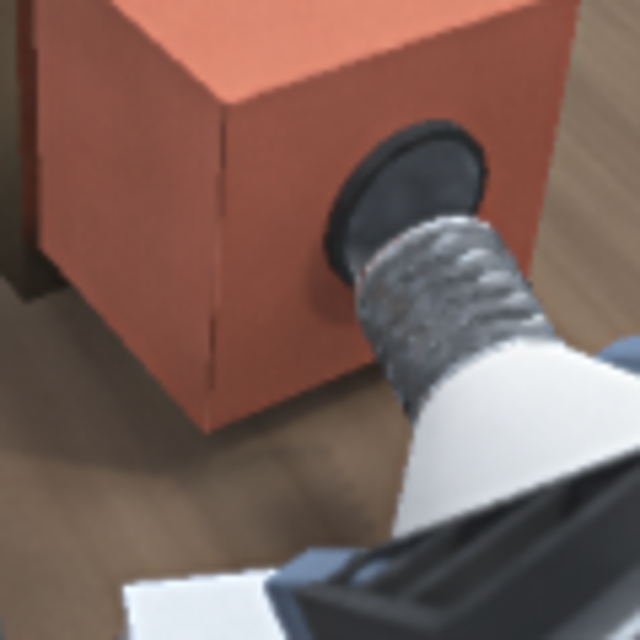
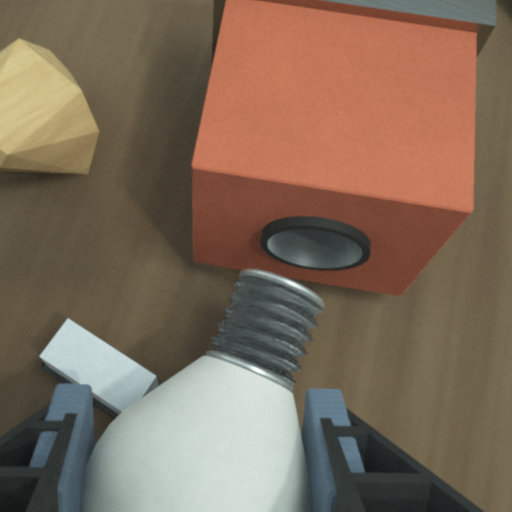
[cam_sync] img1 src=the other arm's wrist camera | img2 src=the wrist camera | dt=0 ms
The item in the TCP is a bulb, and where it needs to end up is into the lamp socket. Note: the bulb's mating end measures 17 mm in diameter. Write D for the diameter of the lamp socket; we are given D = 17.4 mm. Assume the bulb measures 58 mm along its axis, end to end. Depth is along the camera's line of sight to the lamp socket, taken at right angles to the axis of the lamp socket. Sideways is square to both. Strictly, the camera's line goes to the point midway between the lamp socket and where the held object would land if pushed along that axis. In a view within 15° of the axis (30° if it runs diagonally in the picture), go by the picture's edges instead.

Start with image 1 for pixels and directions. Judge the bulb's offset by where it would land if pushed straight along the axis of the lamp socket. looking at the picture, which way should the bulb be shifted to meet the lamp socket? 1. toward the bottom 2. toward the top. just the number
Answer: 2

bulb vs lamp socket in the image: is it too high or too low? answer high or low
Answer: low

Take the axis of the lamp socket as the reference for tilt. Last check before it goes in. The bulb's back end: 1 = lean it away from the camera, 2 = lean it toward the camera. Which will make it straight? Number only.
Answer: 1

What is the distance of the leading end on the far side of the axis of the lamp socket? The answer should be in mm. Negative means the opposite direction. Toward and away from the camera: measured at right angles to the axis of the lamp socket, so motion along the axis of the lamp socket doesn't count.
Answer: -3.1

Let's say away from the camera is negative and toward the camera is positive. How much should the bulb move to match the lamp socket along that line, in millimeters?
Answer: -3.1 mm
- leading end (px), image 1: (426,274)
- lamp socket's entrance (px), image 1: (413,213)
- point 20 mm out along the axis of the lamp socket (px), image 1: (538,327)
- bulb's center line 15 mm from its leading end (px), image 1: (489,389)
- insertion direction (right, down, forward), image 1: [-0.47, -0.60, 0.65]
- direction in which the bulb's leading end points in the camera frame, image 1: [-0.25, -0.75, 0.61]
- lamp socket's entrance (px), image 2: (314,249)
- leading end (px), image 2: (282,287)
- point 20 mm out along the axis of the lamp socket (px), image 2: (301,354)
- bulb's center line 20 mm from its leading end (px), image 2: (240,391)
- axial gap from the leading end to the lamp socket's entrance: 8.3 mm
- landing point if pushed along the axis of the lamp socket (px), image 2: (288,245)
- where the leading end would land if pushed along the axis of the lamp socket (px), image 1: (376,228)
